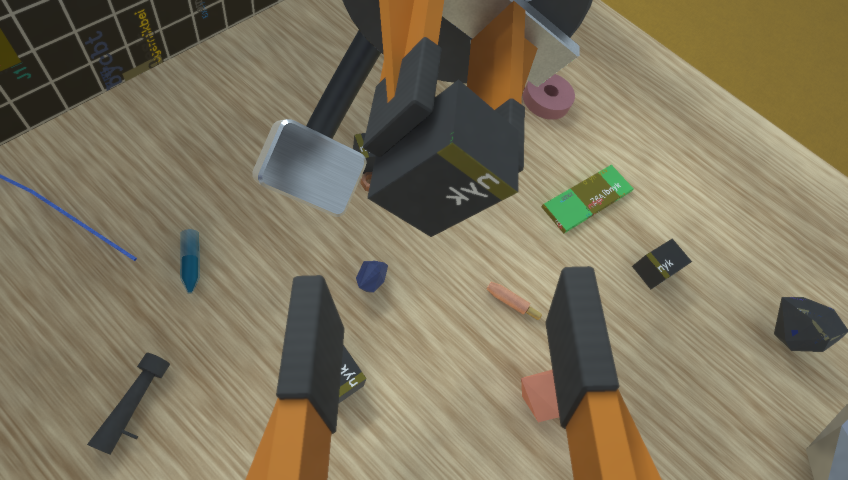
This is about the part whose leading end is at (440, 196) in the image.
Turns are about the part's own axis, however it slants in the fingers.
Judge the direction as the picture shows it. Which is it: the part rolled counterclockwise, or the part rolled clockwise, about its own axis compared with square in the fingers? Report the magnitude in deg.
5.5 degrees clockwise
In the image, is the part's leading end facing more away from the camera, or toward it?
Toward
